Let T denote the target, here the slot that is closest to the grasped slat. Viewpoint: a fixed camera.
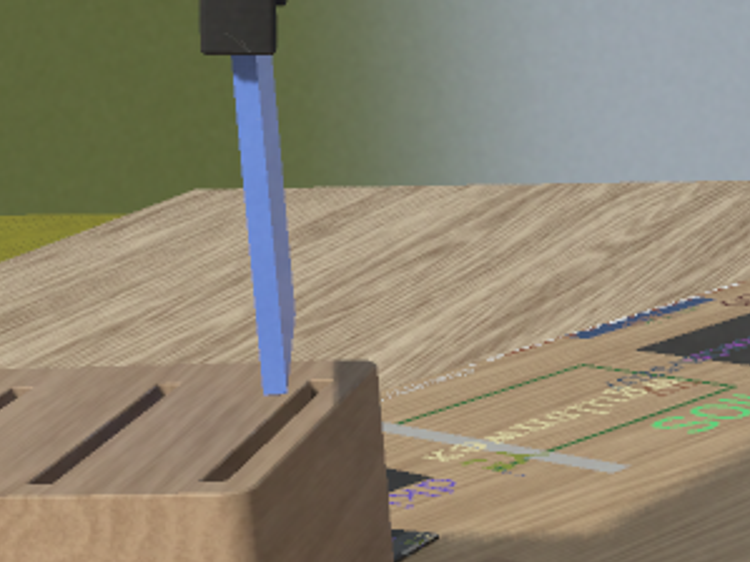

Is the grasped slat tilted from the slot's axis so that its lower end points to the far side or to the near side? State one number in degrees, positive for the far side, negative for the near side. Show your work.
If it were straight, the grasped slat would be seen about 78° from end-on
It's seen about 78° from end-on
Its upper end leans 78 - 78 = 0°
=> 0

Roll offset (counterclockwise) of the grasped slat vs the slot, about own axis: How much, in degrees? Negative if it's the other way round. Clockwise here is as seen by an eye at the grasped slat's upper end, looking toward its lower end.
14

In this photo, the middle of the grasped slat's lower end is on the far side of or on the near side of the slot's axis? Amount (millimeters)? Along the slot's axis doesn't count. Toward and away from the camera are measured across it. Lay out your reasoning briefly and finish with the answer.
Lower end at [280, 352], slot at [271, 426]
Gap along the axis ≈ 10.0 mm
Pushed straight in, it lands at [286, 413]
Its miss has a component of 10.9 px to the far side
Scale that way ≈ 1.52 px/mm
Offset = 10.9 / 1.52 = 7.2 mm
=> far side, 7.2 mm

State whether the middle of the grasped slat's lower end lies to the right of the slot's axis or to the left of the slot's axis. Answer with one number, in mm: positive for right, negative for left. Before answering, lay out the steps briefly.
Lower end at [280, 352], slot at [271, 426]
Gap along the axis ≈ 10.0 mm
Pushed straight in, it lands at [286, 413]
Its miss has a component of 16.7 px right
Scale that way ≈ 6.32 px/mm
Offset = 16.7 / 6.32 = 2.6 mm
=> 2.6
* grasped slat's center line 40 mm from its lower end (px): [257, 101]
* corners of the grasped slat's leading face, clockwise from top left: [275, 317], [295, 315], [287, 394], [263, 396]
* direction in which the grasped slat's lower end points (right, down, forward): [0.08, 0.97, 0.23]
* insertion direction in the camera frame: [0.08, 0.97, 0.24]
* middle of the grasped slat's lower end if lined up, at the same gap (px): [265, 364]
